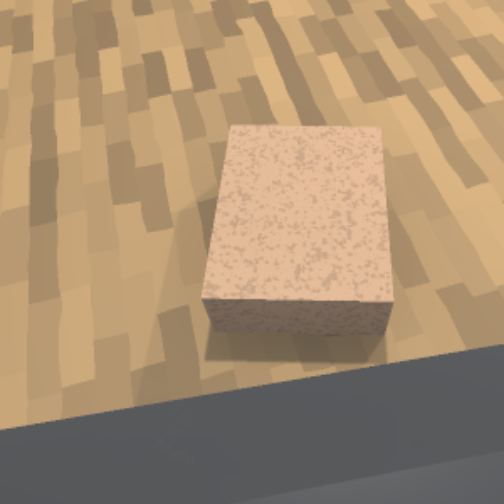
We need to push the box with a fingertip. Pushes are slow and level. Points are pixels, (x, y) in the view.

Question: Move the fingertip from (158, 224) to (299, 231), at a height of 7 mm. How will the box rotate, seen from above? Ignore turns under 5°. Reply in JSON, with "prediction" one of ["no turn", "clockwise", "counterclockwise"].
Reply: {"prediction": "no turn"}
